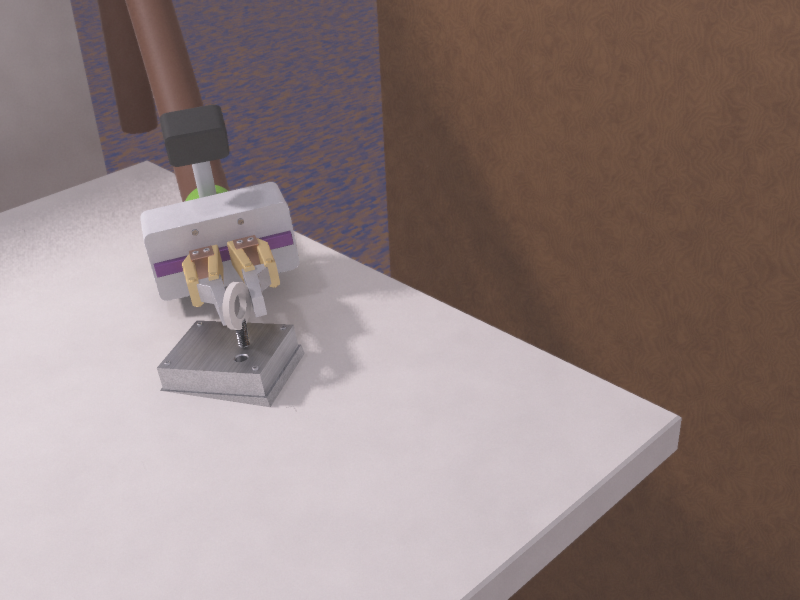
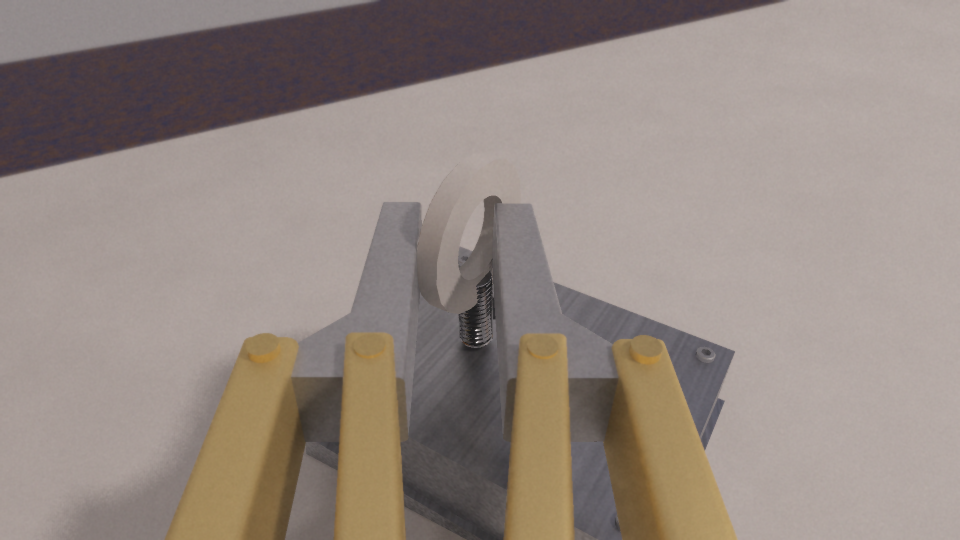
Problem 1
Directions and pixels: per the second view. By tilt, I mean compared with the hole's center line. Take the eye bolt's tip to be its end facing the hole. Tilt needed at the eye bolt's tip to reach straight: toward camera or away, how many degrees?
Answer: Toward, 4°
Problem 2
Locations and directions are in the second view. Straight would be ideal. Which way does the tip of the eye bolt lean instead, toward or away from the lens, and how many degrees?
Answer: Away from the lens, 4°
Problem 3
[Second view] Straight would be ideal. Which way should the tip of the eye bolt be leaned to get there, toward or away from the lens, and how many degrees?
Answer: Toward the lens, 4°
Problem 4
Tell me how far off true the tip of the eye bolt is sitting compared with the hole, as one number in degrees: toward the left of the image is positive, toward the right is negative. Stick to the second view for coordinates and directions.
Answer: -3°
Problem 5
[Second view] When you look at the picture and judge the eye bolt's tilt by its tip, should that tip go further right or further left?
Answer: The tip should go further left.
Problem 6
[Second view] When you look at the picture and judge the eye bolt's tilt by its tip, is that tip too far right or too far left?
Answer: The tip is too far right.
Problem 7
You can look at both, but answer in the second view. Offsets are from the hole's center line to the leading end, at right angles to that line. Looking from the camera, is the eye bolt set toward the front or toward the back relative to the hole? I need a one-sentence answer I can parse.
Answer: It is set toward the front.
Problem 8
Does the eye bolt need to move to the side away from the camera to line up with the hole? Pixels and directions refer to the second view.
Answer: Yes
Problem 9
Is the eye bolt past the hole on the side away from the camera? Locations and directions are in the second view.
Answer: No
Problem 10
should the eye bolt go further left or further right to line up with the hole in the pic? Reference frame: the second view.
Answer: further right
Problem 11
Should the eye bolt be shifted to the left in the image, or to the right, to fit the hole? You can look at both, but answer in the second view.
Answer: It should be shifted to the right.
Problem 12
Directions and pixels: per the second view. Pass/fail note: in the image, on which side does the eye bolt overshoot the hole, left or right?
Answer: Left
